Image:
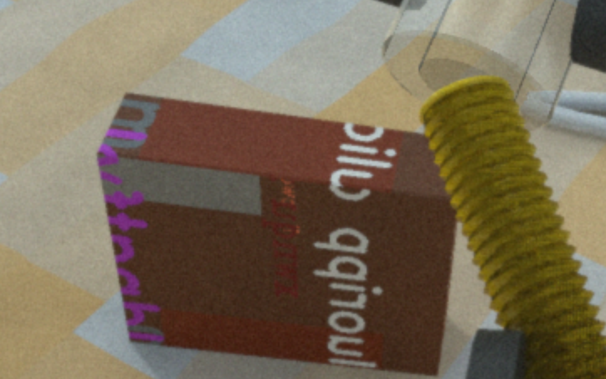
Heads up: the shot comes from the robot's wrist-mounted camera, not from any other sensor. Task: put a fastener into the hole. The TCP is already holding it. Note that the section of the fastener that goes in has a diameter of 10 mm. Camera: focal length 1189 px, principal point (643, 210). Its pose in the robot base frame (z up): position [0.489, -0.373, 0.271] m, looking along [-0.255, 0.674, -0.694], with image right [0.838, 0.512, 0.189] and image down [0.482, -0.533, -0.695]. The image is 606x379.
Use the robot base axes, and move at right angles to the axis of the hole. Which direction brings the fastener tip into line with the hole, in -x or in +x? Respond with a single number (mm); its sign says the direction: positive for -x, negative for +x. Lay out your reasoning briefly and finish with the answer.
Move right ≈ -0.2 mm, along [0.90, 0.38, -0.22]
Move away from the camera ≈ 3.7 mm, along [-0.34, 0.31, -0.89]
x: -0.2 × 0.9 + 3.7 × -0.34 = -1.4 mm
=> 1.4
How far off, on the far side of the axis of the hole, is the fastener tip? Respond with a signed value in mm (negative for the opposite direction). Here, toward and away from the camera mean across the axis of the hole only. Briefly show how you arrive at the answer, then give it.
Tip at (463, 98), hole at (466, 87)
Gap along the axis ≈ 3.0 mm
Pushed straight in, it lands at (474, 74)
Its miss has a component of 15.2 px towards the camera
Scale that way ≈ 4.1 px/mm
Offset = 15.2 / 4.1 = 3.7 mm
=> -3.7
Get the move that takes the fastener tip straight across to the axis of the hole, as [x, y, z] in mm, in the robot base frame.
[-1.5, 1.0, -3.3]
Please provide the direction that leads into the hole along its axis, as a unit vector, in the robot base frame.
[-0.27, 0.87, 0.40]
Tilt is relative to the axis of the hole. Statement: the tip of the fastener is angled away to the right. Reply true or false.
false
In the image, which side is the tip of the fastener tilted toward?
Left
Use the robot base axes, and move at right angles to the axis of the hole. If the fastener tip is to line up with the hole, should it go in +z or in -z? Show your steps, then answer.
Move right ≈ -0.2 mm, along [0.90, 0.38, -0.22]
Move away from the camera ≈ 3.7 mm, along [-0.34, 0.31, -0.89]
z: -0.2 × -0.22 + 3.7 × -0.89 = -3.2 mm
=> -z
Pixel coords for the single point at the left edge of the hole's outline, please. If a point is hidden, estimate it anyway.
(418, 66)
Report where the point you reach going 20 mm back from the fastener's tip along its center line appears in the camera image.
(533, 277)
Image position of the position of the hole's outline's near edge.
(474, 66)
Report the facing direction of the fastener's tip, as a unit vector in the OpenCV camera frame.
[-0.37, -0.89, 0.26]
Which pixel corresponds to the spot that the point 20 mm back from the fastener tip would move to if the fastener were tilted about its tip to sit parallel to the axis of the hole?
(388, 276)
